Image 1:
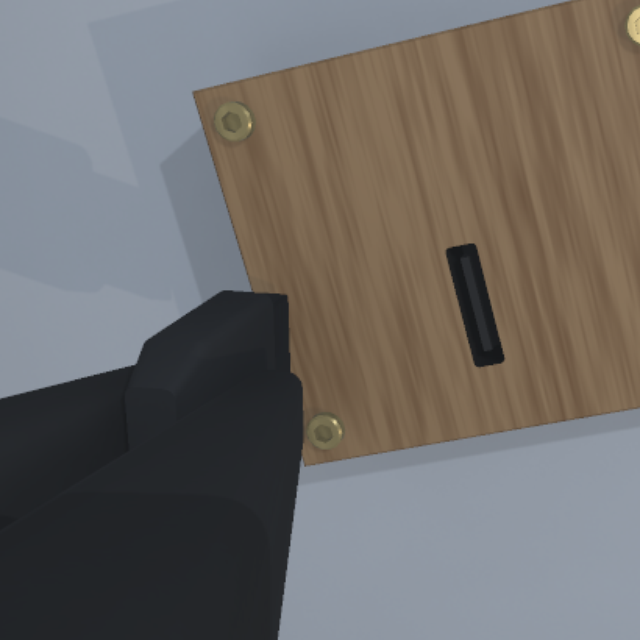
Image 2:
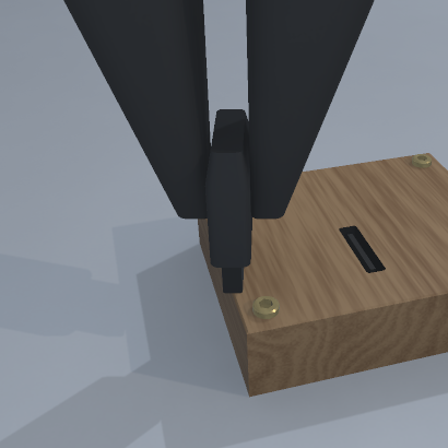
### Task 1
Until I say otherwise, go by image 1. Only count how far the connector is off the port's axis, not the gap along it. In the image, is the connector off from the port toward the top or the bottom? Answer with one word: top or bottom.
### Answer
bottom

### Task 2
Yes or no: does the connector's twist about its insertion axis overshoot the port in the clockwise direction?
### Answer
Yes

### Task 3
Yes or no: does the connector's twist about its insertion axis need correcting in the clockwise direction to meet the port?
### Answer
No

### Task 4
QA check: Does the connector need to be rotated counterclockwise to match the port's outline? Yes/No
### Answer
Yes

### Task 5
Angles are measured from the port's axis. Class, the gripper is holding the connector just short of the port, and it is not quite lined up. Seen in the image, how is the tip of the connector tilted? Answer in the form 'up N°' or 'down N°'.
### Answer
up 2°

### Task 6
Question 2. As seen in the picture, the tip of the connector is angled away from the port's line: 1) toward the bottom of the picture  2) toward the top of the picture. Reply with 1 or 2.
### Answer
2

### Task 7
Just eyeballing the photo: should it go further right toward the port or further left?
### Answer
It should go further right.

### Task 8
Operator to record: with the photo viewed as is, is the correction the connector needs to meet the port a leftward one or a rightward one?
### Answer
Rightward

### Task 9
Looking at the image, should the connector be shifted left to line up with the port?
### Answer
No
